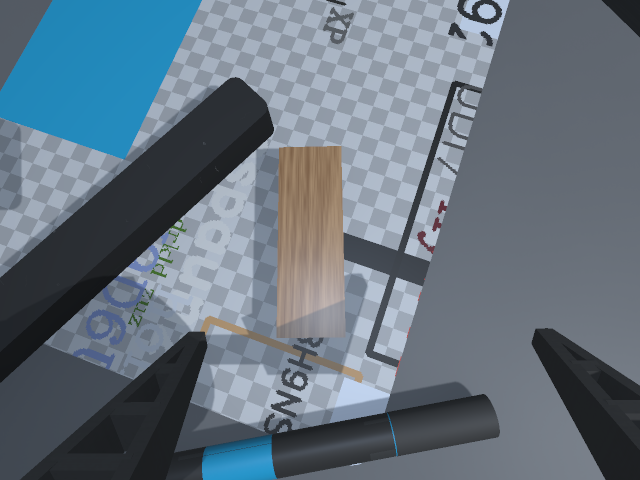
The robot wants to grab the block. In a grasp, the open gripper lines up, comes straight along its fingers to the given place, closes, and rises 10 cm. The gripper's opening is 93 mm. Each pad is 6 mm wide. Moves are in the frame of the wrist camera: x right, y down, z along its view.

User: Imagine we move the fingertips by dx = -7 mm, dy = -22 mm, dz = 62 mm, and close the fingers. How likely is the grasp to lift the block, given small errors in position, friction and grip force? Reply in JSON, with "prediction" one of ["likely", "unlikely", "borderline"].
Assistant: {"prediction": "likely"}

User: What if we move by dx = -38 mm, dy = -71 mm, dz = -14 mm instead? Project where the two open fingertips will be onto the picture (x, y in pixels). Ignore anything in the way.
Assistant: [40, 71] and [408, 61]

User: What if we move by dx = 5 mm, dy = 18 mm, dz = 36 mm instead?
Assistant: [245, 363] and [493, 361]

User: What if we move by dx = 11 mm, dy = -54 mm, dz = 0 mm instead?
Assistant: [246, 152] and [574, 145]

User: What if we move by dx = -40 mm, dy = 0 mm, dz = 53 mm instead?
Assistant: [146, 307] and [367, 305]

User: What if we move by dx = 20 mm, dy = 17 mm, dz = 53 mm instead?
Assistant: [290, 348] and [513, 347]
